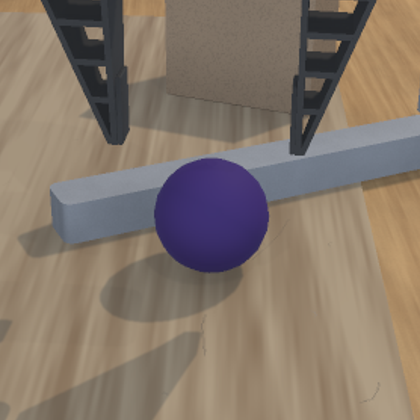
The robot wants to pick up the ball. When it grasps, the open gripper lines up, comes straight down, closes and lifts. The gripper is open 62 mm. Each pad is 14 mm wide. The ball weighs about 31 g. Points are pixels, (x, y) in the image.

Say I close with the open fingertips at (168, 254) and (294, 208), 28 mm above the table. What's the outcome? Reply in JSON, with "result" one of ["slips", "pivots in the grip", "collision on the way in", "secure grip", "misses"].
{"result": "slips"}
